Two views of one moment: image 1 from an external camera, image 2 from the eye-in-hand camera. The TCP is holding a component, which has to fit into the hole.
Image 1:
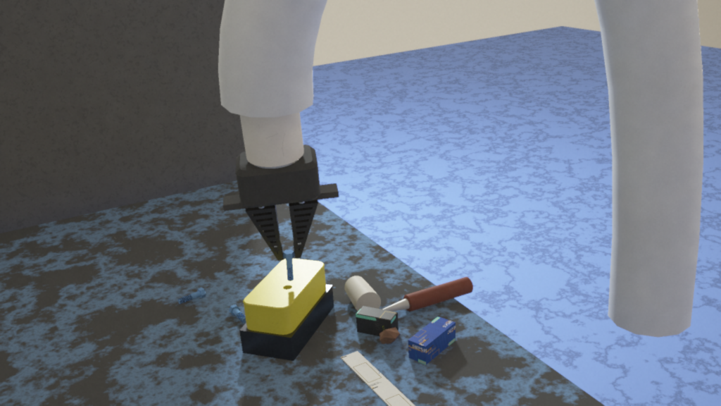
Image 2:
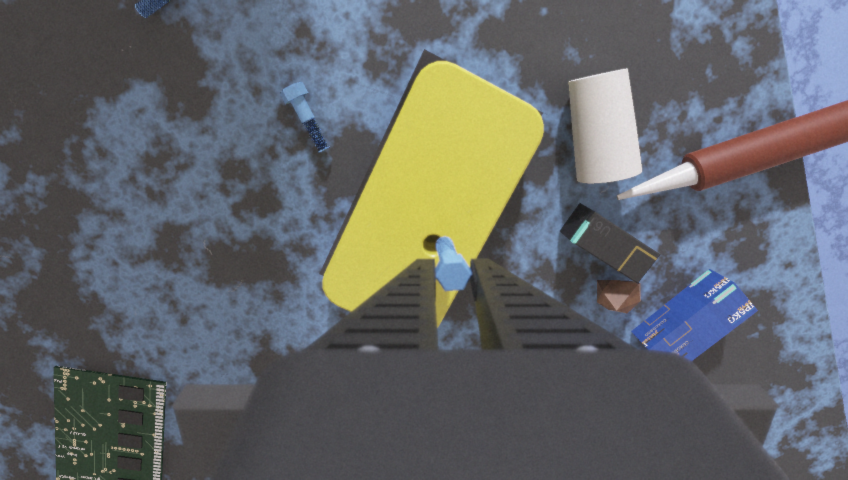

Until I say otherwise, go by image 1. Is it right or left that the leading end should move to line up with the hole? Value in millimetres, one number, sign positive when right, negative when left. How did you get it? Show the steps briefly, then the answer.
Leading end at (290,279), hole at (287,287)
Gap along the axis ≈ 6.4 mm
Pushed straight in, it lands at (291,285)
Its miss has a component of 3.8 px right
Scale that way ≈ 1.09 px/mm
Offset = 3.8 / 1.09 = 3.5 mm
Answer: -3.5
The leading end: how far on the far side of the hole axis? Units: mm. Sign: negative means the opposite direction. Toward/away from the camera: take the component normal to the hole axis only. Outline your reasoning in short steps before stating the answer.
Image 1: leading end at (290,279), hole at (287,287)
Image 2: leading end at (444,244), hole at (433,245)
Let g be the gap along the axis, d the offset away from image 1's camera, and s the offset to the right in image 1
s ≈ 3.5 mm
In image 1 it looks 6.6 mm out along the axis: 0.88 g + 0.47 d = 6.6
In image 2 it looks 0.3 mm out along the axis: 0.28 g - 0.95 d + 0.11 s = 0.3
Solving: g = 6.4 mm, d = 2.0 mm
Answer: 2.0
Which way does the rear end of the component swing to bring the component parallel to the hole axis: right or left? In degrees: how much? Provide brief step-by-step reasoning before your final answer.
Leading end at (290,279)
20 mm back along its center line: (289,260)
If it were straight, that would be at (288,260)
The difference has a component of 0.8 px right
At about 1.11 px/mm, that's 0.8 / 1.11 = 0.7 mm
Its rear end leans asin(0.7 / 20) = 2° that way, so its leading end points left
Answer: 2° left
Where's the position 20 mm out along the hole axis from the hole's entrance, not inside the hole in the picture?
(285,267)
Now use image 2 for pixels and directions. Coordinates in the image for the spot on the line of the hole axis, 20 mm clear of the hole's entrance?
(435,263)
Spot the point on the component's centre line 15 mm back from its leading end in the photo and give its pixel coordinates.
(448,259)
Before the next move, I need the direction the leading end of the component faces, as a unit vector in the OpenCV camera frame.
[-0.05, -0.30, 0.95]
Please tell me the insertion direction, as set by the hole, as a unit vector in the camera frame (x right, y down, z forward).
[-0.02, -0.27, 0.96]
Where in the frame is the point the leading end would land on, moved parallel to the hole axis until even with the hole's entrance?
(443,239)
